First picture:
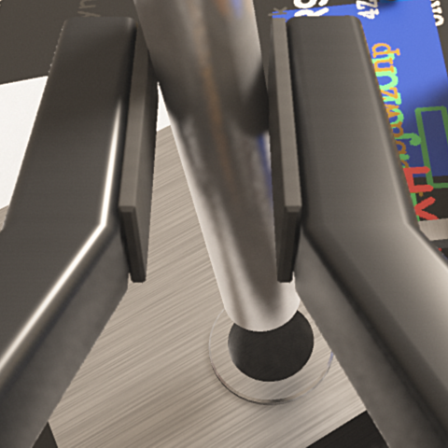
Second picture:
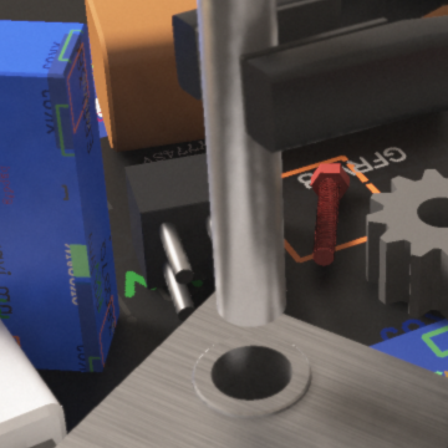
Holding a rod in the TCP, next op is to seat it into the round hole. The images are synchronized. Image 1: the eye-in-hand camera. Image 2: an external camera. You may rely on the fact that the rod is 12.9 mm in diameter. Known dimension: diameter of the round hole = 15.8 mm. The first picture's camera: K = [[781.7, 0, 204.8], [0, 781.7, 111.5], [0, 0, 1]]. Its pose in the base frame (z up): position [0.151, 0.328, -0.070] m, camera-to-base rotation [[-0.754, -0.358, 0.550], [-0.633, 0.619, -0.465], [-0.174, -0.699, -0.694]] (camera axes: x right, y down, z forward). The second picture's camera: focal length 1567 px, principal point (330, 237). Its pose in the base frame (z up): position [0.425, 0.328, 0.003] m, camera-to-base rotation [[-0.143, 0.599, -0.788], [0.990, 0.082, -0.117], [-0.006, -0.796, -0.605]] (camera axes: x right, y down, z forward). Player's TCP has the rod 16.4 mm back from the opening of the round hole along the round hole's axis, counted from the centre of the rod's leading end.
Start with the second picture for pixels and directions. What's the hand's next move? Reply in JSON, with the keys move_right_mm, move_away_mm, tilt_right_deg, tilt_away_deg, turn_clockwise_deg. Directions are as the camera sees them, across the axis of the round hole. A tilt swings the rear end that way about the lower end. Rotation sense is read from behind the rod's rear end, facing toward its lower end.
{"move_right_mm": -0.6, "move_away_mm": -0.7, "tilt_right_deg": 0, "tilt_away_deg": 0, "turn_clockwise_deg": 0}
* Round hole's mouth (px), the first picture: (270, 340)
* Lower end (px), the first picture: (261, 296)
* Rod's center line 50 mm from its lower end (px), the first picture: (211, 75)
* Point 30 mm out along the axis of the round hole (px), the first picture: (248, 244)
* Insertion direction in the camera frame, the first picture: [0.17, 0.70, 0.69]
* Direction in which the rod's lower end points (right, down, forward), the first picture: [0.17, 0.70, 0.69]
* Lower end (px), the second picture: (251, 304)
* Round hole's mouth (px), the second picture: (251, 372)
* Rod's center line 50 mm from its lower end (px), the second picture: (240, 73)
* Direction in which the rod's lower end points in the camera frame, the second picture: [0.01, 0.80, 0.60]
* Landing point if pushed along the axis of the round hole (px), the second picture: (254, 369)
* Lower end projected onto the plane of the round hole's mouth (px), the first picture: (272, 344)

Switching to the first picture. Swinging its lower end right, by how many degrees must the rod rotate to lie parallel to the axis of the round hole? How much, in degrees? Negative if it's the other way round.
0
